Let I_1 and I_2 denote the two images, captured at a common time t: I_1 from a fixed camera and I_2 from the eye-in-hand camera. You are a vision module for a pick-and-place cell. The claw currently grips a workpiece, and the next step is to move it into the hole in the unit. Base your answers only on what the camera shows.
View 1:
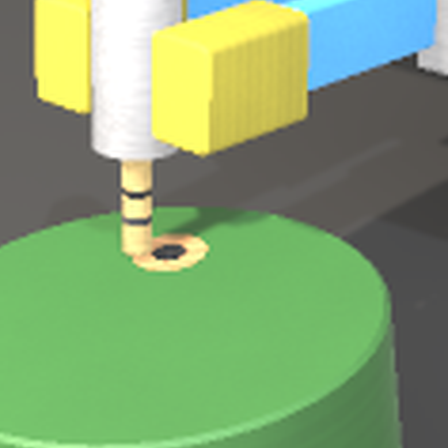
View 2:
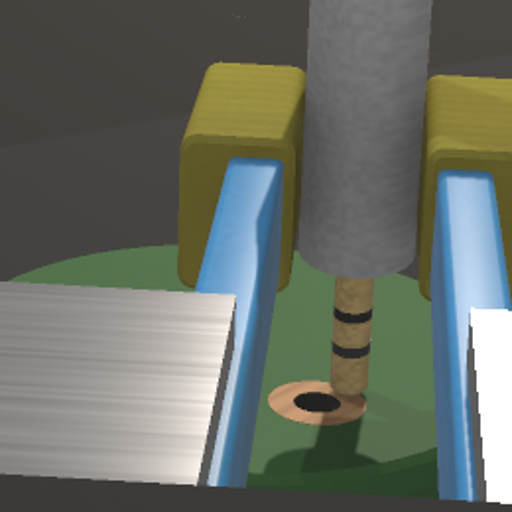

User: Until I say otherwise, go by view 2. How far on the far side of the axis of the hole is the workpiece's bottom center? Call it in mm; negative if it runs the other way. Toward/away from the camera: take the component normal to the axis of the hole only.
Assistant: 3

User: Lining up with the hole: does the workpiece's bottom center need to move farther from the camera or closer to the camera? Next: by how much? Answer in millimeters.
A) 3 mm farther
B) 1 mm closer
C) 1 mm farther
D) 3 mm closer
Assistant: D

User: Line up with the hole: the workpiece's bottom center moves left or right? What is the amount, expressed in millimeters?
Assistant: 3 mm left

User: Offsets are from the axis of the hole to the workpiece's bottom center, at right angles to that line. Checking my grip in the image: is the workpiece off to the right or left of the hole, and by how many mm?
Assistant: Right, 3 mm

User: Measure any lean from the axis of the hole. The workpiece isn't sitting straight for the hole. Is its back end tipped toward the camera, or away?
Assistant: Toward

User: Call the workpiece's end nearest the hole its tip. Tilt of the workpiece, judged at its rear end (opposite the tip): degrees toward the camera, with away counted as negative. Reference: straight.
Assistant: 8°

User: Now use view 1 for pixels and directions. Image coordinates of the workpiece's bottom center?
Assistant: [137, 253]

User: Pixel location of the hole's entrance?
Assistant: [169, 252]

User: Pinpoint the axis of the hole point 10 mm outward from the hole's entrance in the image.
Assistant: [160, 178]

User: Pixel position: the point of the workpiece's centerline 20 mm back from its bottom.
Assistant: [136, 95]

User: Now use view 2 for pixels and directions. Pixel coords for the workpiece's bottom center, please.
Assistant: [348, 389]

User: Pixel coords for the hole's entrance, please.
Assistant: [317, 402]

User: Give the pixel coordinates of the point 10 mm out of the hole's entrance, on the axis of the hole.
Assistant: [325, 296]

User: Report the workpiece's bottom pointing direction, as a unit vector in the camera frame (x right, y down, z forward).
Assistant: [-0.06, 0.96, 0.28]

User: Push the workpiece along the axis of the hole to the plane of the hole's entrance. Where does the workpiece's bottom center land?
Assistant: [348, 392]

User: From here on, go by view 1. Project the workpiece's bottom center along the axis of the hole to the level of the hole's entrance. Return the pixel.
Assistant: [137, 255]
